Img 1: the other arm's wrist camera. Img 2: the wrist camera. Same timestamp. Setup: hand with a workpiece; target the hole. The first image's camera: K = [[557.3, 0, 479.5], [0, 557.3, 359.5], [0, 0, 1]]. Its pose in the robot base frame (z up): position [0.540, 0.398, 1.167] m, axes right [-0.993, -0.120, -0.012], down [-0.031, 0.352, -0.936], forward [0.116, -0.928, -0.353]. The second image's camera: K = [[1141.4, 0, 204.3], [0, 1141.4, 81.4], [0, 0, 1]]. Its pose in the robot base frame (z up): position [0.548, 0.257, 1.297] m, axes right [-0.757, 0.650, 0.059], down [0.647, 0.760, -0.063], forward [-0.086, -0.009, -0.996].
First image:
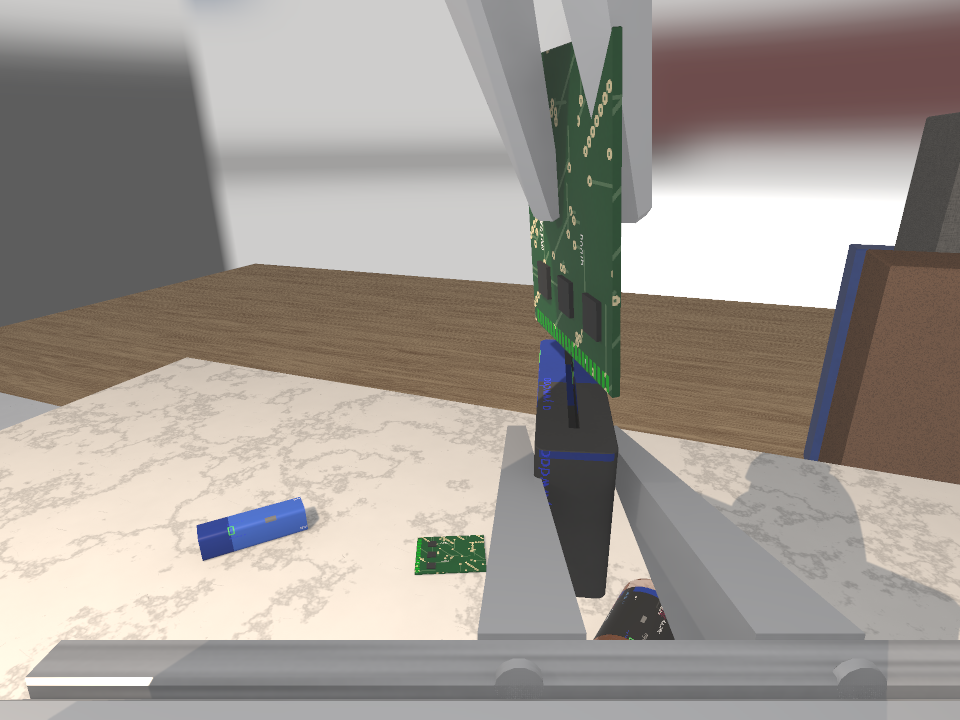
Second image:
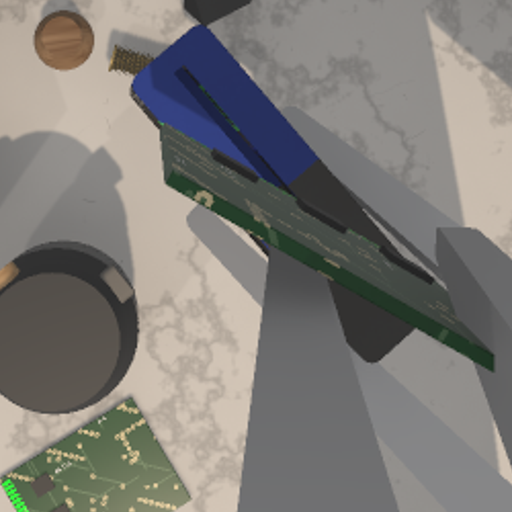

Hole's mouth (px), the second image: (275, 182)
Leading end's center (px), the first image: (570, 352)
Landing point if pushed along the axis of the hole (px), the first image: (569, 385)

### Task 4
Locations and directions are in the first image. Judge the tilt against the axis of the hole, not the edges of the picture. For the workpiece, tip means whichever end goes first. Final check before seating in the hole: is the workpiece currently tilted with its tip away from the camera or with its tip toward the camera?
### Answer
It is tilted with its tip 3° away from the camera.

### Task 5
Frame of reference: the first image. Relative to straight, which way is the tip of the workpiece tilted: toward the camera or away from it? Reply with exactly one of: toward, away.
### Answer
away

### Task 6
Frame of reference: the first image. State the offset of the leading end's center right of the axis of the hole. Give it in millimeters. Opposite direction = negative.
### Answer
-0.3

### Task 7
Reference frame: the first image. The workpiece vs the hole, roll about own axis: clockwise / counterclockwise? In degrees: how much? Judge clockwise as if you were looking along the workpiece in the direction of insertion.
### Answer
19 degrees counterclockwise
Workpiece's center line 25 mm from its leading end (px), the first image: (567, 242)
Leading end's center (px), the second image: (295, 203)
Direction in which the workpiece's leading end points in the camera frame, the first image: [0.10, 0.91, 0.41]
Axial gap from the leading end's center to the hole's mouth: 8.3 mm

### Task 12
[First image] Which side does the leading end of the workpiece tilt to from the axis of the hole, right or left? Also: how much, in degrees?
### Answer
4 degrees right

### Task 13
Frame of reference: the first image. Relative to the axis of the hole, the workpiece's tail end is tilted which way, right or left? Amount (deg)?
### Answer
4 degrees left

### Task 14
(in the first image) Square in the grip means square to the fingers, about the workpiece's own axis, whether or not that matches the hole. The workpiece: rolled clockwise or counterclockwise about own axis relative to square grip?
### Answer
Clockwise
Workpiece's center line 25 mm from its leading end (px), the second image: (319, 232)

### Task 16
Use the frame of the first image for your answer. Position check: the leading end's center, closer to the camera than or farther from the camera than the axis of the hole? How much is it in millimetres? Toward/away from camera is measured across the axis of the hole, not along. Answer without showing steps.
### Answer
3.4 mm closer

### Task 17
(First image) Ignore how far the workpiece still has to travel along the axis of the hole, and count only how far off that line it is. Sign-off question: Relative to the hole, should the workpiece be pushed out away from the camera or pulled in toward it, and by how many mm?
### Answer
Out away from the camera, 3.4 mm
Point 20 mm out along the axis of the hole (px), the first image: (574, 298)
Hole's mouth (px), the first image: (570, 379)
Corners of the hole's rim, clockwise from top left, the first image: (564, 344), (572, 344), (579, 428), (568, 428)
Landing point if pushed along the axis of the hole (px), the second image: (286, 200)
